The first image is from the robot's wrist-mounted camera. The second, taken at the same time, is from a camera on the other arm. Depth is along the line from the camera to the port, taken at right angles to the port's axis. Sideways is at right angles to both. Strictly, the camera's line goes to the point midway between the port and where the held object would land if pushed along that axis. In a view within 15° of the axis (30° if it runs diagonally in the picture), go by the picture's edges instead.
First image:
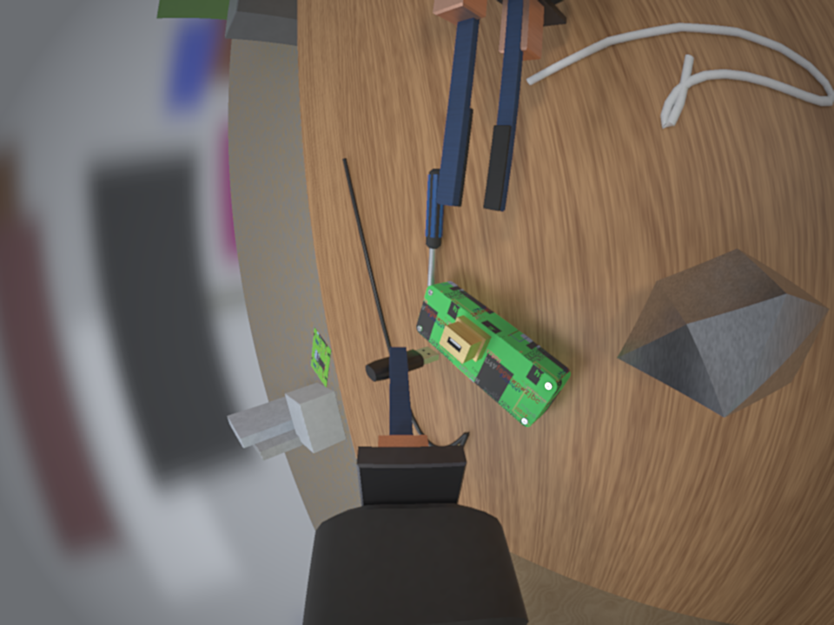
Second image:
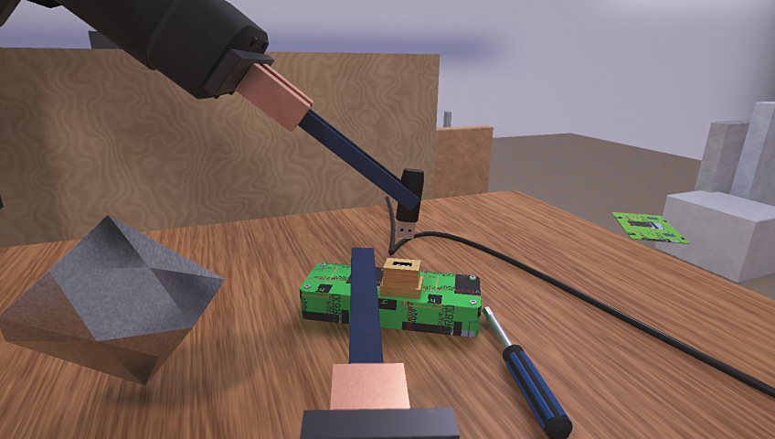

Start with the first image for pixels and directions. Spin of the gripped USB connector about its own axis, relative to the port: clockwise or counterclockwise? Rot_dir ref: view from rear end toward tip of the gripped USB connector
Counterclockwise
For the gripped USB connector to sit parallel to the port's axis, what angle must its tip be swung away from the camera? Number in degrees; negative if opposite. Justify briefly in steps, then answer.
If it were straight, the gripped USB connector would be seen about 50° from end-on
It's seen about 56° from end-on
Its rear end leans 56 - 50 = 6° farther from the camera, so its tip points closer to the camera
Answer: 6
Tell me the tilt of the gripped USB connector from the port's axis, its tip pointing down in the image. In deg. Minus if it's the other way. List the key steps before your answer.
Tip at (433, 352)
30 mm back along its center line: (392, 366)
If it were straight, that would be at (396, 367)
The difference has a component of 2.9 px up in the image
At about 1.71 px/mm, that's 2.9 / 1.71 = 1.7 mm
Its rear end leans asin(1.7 / 30) = 3° that way, so its tip points down in the image
Answer: 3
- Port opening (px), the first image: (454, 344)
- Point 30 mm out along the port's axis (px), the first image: (421, 357)
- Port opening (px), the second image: (402, 263)
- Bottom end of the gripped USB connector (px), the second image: (404, 237)
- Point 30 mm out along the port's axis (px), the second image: (403, 222)
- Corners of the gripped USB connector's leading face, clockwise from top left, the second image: (394, 235), (412, 236), (413, 239), (395, 237)
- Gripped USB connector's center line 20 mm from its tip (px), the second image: (408, 208)
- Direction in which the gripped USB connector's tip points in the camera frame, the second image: [-0.12, 0.94, 0.31]
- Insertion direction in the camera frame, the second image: [-0.01, 0.94, 0.34]
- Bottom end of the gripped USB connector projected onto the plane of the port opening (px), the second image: (403, 263)
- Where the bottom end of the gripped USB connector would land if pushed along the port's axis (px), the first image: (453, 344)
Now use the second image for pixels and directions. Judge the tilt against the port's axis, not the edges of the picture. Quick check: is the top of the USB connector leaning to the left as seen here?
No.
